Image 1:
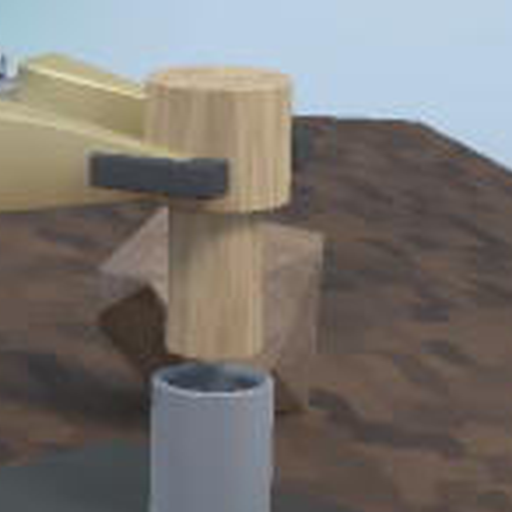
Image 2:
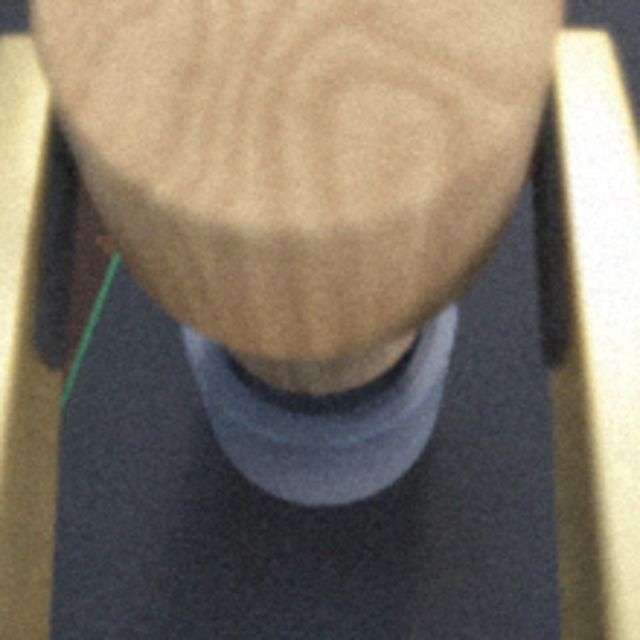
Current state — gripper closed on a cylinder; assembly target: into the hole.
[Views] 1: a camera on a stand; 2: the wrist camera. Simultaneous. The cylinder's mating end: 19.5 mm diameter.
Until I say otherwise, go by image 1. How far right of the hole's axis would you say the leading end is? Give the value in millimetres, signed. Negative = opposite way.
0
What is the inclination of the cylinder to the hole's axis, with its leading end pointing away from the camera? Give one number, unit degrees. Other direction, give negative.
-0.3
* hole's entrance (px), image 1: (213, 378)
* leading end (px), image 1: (213, 347)
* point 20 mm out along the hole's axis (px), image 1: (215, 285)
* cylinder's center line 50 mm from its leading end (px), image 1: (218, 108)
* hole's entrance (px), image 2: (318, 305)
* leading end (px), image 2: (317, 284)
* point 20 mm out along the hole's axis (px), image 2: (314, 233)
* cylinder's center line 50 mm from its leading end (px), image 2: (300, 34)
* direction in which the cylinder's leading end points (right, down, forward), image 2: [0.00, 0.44, 0.90]
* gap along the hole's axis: 7 mm
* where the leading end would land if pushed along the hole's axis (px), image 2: (318, 306)
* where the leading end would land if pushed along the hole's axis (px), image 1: (212, 378)
